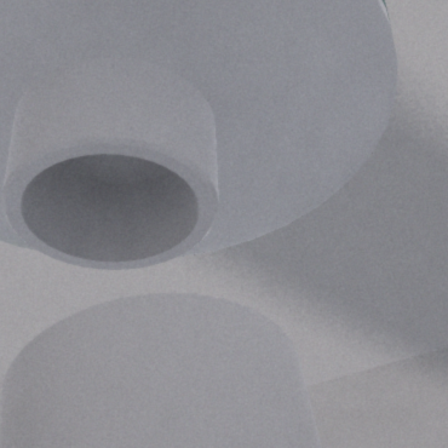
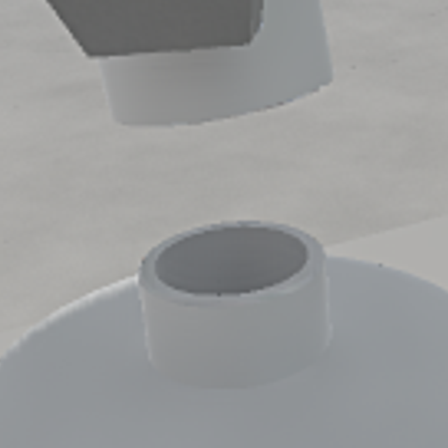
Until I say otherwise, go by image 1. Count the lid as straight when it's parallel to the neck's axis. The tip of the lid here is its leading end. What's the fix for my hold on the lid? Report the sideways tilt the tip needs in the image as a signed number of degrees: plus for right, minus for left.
6°
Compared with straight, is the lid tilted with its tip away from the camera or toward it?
It's tilted with its tip away from the camera.
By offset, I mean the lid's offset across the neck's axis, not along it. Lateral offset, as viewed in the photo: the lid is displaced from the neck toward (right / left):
Right
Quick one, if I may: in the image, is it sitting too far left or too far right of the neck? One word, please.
right
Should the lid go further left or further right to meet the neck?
left
